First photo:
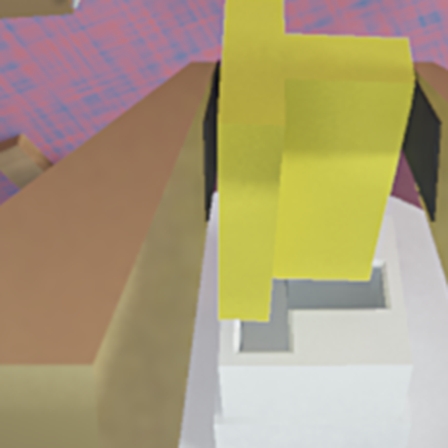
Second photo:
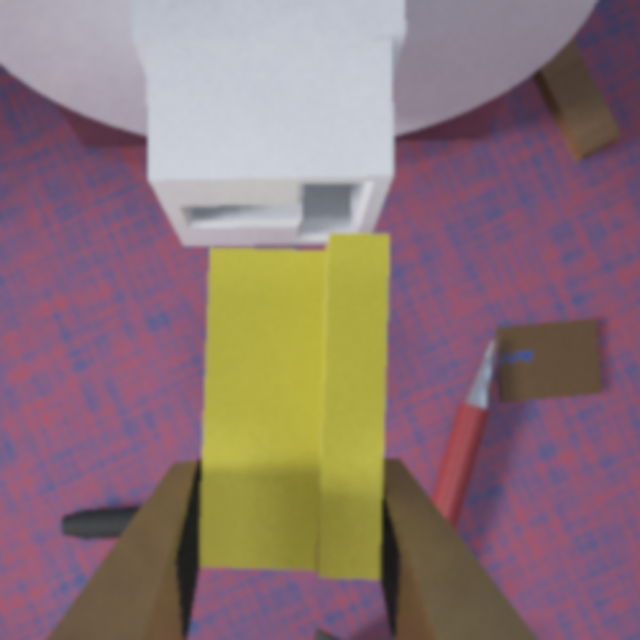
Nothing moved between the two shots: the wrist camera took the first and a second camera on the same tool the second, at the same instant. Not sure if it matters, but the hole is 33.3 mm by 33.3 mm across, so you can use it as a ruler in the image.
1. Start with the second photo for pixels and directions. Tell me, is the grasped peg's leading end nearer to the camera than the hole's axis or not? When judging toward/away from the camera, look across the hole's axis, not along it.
No
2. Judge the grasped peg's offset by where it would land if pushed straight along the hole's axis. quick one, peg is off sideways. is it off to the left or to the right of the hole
to the right
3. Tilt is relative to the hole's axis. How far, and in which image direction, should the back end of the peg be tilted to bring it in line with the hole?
2.7° to the right
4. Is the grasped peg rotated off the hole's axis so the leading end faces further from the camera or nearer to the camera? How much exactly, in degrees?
Further, 2.6 deg
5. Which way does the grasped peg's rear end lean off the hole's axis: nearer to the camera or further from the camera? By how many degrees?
Nearer, 2.6 deg
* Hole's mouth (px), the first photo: [312, 284]
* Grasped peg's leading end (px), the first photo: [294, 256]
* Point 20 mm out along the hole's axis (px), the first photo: [315, 230]
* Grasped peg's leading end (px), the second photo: [295, 259]
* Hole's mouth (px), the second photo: [273, 215]
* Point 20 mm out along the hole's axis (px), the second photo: [275, 317]
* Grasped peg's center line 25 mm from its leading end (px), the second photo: [291, 384]
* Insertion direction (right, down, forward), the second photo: [-0.01, -1.00, -0.01]
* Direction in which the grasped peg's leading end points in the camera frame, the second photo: [0.03, -1.00, 0.03]
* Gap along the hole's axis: 8.1 mm
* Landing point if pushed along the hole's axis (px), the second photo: [295, 218]
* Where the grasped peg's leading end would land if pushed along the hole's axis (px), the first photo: [293, 277]
